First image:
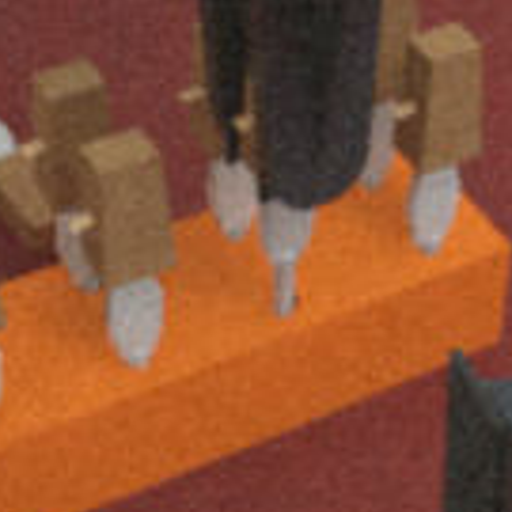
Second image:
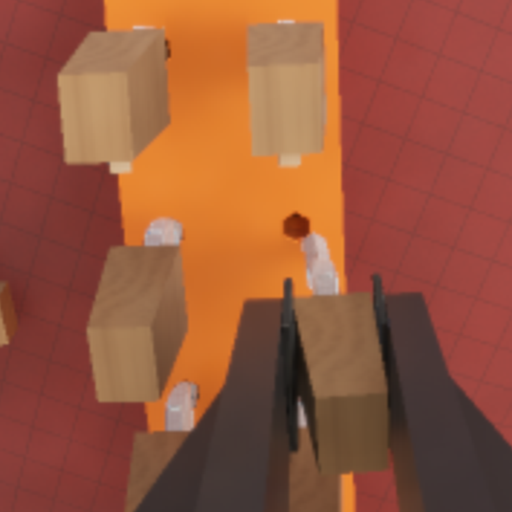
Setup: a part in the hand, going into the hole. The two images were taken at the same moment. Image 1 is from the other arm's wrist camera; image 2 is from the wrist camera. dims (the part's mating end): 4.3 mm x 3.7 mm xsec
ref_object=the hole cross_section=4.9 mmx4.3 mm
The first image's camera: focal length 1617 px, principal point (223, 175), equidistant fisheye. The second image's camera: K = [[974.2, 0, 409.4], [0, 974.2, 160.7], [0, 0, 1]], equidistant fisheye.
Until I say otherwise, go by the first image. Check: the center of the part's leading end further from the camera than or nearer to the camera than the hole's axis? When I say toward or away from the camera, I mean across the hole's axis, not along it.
Nearer

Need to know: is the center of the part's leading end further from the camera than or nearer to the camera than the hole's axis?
Nearer

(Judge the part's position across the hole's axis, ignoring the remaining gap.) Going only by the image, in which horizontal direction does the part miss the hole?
Leftward

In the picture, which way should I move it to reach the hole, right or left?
right
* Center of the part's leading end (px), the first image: (282, 309)
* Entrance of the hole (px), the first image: (288, 300)
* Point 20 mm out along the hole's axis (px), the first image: (288, 217)
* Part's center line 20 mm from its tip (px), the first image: (285, 229)
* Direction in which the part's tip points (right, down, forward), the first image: [0.00, 0.73, 0.68]
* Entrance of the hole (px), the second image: (296, 226)
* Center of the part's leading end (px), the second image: (313, 244)
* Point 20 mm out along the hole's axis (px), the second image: (297, 273)
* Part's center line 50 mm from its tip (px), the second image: (344, 396)
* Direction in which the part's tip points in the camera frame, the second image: [-0.16, -0.27, 0.95]
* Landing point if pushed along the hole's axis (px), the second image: (313, 241)
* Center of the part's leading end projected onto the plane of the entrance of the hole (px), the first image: (282, 315)

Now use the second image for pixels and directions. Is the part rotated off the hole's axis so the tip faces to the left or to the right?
Left

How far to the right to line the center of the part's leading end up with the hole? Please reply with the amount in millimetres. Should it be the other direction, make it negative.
-3
